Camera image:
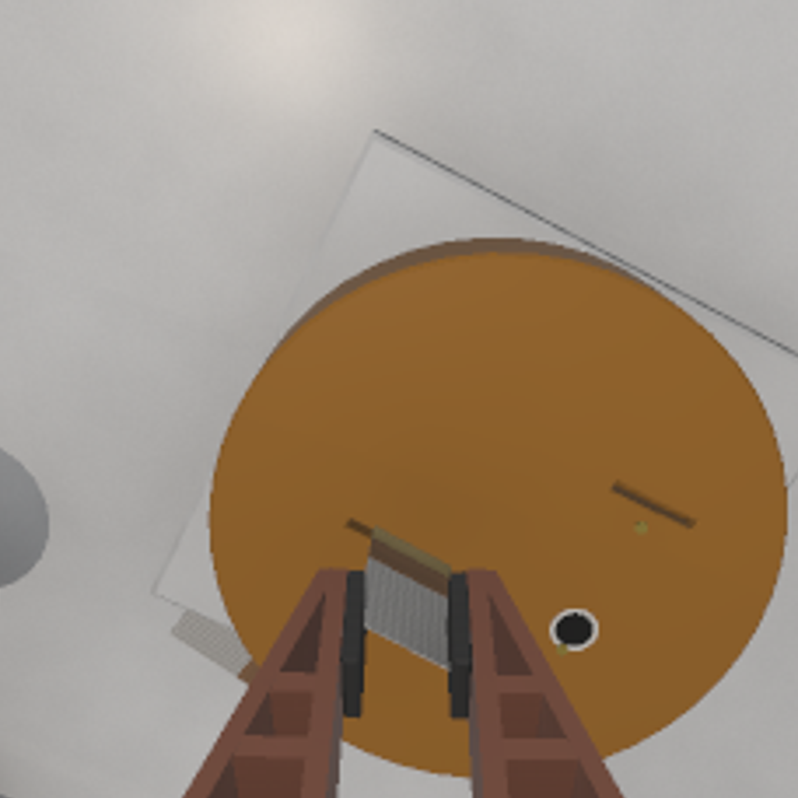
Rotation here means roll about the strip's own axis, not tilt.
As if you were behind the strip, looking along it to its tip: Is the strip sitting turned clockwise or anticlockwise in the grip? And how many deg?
Clockwise, 29°
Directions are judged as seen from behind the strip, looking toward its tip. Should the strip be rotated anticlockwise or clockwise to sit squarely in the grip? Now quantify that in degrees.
Anticlockwise, 29°
